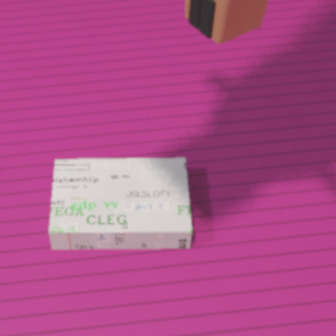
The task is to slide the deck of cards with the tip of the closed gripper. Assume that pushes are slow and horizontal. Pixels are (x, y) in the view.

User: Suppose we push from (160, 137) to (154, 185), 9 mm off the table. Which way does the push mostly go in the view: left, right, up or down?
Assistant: down

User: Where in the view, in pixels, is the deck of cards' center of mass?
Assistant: (120, 202)

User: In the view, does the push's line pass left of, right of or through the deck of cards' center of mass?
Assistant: Right of it

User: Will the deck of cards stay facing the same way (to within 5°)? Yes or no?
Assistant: No
